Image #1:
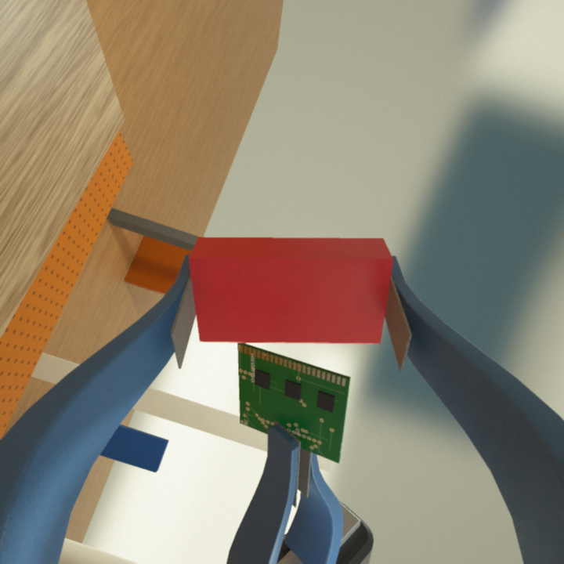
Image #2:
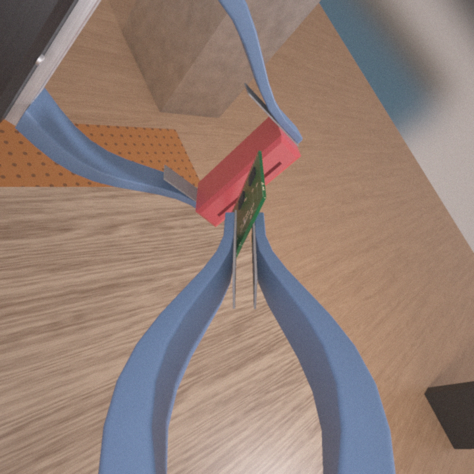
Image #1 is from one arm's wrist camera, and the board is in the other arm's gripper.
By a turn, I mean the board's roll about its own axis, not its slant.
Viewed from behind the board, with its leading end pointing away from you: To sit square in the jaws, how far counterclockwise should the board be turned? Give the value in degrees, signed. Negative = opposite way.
+20.8
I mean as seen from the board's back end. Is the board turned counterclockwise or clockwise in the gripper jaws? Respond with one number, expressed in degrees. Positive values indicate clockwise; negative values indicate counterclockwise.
+20.8
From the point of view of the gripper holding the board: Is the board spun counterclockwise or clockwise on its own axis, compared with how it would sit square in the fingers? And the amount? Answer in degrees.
20.8° clockwise
